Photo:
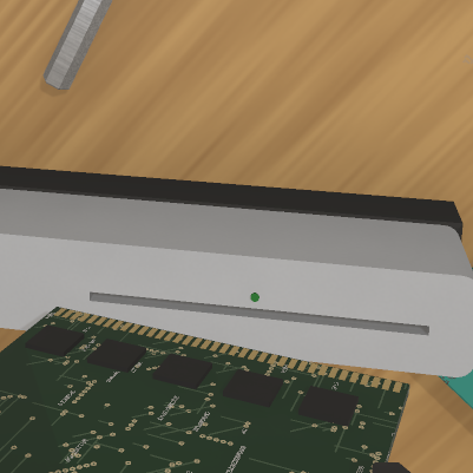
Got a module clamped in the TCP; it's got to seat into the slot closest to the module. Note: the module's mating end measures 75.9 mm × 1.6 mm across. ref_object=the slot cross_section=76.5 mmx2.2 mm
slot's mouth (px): (254, 313)
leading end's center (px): (218, 345)
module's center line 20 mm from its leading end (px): (180, 395)
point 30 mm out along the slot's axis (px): (243, 387)
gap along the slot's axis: 2.1 cm
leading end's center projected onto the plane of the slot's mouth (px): (228, 298)
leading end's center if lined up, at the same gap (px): (246, 361)
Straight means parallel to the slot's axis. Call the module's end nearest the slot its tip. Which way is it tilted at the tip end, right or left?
right
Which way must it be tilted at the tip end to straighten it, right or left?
left
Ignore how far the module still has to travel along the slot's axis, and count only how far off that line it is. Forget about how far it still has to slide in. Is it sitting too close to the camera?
Yes
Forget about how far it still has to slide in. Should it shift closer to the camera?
No
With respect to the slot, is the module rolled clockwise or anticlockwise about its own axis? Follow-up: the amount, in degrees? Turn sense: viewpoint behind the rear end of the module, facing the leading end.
1.3° anticlockwise
